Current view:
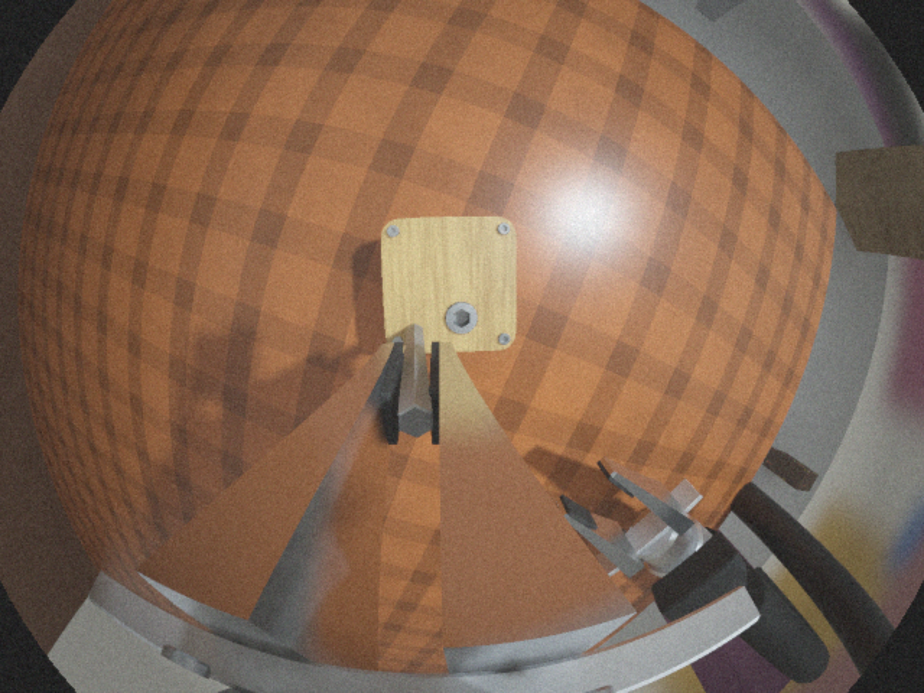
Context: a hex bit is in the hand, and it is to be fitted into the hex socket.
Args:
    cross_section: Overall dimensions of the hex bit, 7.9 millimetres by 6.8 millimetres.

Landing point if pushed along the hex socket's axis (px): [415, 331]
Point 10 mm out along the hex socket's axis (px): [463, 322]
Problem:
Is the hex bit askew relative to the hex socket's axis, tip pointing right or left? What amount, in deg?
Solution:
Left, 4°
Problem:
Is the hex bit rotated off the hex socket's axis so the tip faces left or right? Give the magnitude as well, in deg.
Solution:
Left, 4°
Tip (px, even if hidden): [415, 331]
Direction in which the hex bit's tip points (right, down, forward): [-0.14, -0.26, 0.96]
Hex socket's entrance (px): [461, 318]
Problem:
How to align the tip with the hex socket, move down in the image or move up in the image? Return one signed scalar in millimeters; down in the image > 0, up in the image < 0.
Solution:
-5.6
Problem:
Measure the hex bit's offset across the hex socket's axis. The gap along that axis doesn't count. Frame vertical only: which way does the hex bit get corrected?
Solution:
Toward the top
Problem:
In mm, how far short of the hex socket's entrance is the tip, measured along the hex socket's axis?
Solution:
Unclear from nearly end-on: about 0 to 8 mm. A look from the side would help.
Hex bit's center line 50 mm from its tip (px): [415, 369]
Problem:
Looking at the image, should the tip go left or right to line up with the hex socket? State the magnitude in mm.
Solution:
Right, 20.6 mm
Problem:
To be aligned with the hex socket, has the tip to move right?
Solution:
Yes
